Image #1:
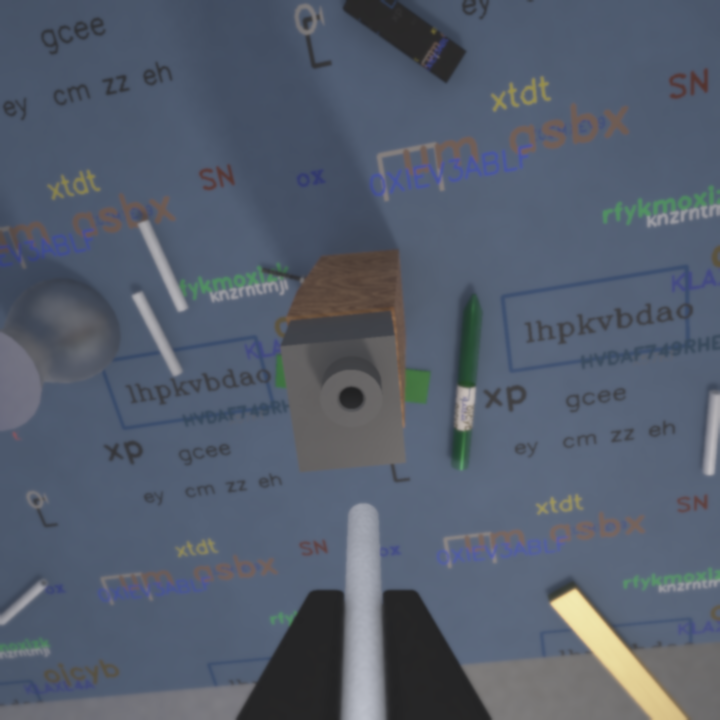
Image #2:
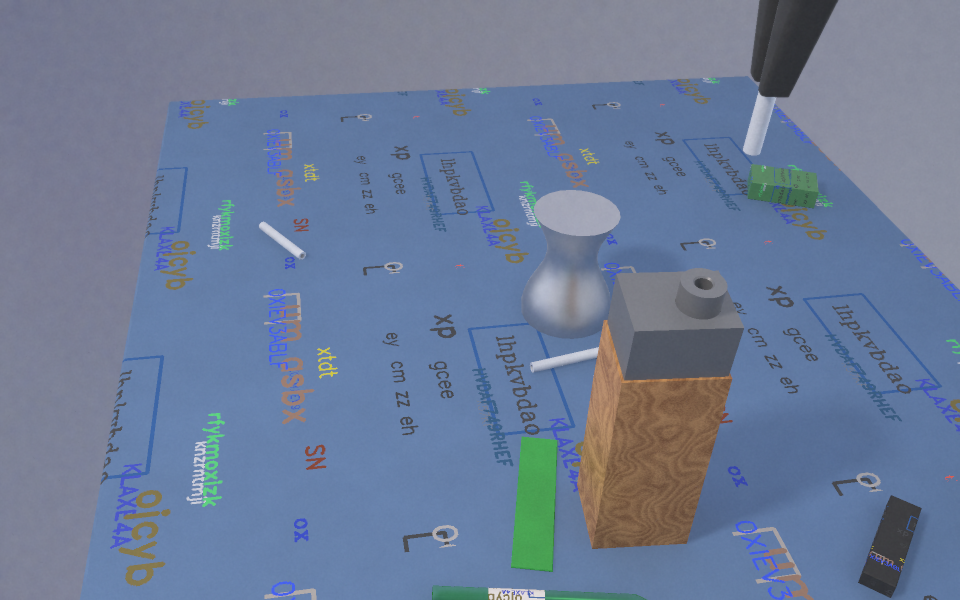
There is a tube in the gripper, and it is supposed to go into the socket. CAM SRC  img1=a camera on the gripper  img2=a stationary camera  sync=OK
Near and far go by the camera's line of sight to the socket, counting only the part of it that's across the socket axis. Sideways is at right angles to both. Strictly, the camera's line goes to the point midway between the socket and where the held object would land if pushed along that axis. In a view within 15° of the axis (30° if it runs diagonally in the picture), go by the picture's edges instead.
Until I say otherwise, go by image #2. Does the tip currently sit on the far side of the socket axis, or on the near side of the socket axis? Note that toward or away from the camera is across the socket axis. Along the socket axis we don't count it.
near side
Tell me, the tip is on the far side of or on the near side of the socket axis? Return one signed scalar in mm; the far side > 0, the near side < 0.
-2
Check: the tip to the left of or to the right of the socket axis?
right
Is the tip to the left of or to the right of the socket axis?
right
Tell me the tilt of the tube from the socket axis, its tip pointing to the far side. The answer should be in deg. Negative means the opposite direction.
0
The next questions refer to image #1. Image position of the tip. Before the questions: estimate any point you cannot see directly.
(363, 516)
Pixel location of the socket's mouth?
(351, 398)
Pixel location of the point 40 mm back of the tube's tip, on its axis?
(363, 682)
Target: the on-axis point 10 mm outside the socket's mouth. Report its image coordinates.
(350, 413)
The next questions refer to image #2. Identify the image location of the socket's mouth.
(703, 282)
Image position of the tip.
(751, 150)
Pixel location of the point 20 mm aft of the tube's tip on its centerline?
(765, 101)
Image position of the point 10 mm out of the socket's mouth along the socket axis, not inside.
(709, 263)
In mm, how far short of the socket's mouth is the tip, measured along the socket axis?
65 mm
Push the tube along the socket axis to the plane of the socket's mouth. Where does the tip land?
(712, 288)
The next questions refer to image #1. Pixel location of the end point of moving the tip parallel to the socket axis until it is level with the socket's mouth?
(363, 389)
